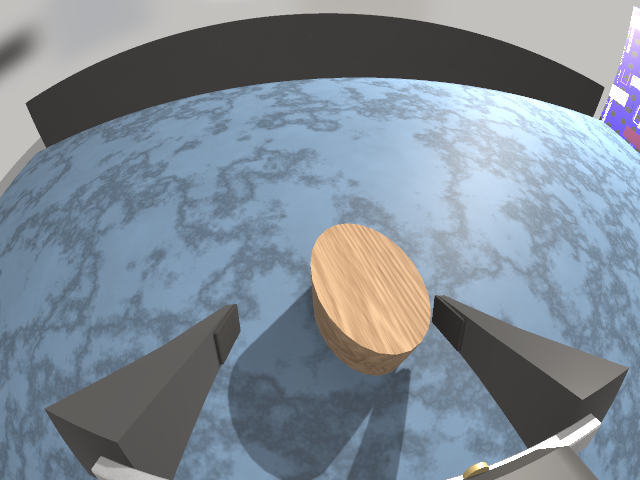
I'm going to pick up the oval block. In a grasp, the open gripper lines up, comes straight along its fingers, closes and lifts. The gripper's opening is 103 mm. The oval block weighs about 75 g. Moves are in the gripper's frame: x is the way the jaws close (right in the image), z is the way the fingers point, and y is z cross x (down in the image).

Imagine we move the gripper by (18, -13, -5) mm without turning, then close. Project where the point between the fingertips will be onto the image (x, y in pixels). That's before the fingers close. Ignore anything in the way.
(376, 293)

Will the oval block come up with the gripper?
Yes

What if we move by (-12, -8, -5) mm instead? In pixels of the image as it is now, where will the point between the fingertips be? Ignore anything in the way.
(313, 306)

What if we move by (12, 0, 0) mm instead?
(361, 314)

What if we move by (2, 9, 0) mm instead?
(342, 330)

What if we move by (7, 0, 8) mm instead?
(349, 309)

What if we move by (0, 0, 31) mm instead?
(334, 294)

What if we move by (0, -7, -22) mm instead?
(342, 323)

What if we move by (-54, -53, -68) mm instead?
(142, 238)

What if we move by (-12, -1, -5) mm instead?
(314, 320)
